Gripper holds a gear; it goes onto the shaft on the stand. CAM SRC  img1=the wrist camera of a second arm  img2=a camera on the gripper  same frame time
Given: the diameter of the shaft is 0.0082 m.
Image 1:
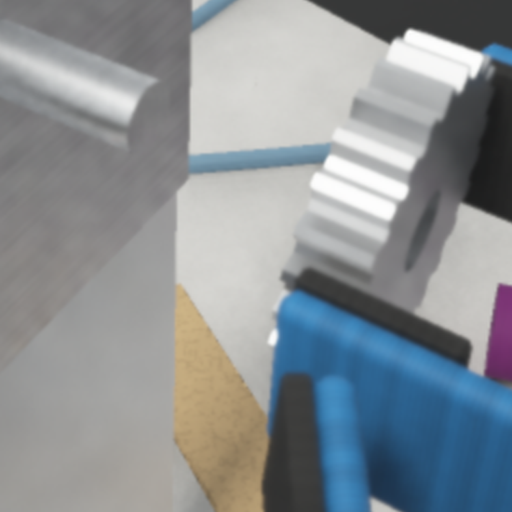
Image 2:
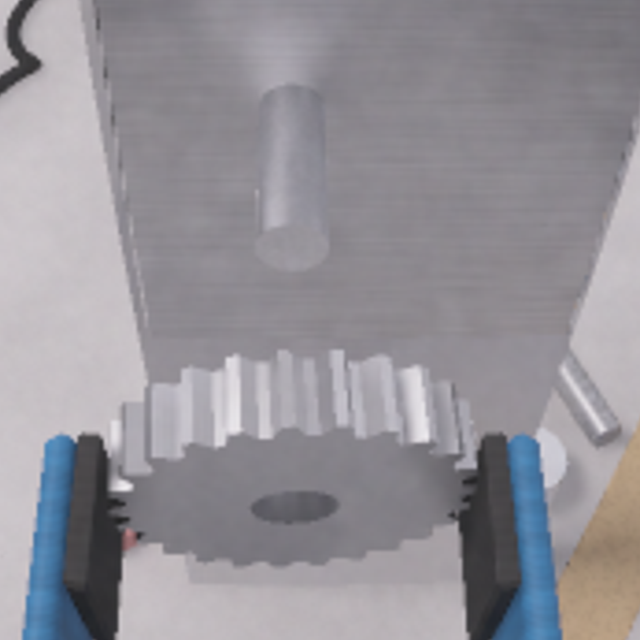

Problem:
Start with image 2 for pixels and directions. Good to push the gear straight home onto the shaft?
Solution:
Not yet. Swing the gear's tail end 3 degrees left and 3 degrees to the near side, pivoting on its leading end. Then guide it straight on.
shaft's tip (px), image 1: (148, 117)
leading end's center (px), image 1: (352, 202)
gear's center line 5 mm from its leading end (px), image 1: (401, 222)
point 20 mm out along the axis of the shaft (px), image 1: (318, 187)
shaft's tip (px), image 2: (291, 248)
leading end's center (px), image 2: (290, 439)
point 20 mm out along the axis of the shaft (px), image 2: (291, 406)
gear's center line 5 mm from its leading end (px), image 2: (293, 486)
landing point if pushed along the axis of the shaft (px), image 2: (291, 248)
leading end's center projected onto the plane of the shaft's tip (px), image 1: (148, 118)

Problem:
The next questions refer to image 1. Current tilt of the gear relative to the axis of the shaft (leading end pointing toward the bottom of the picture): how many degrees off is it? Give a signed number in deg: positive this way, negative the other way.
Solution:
0
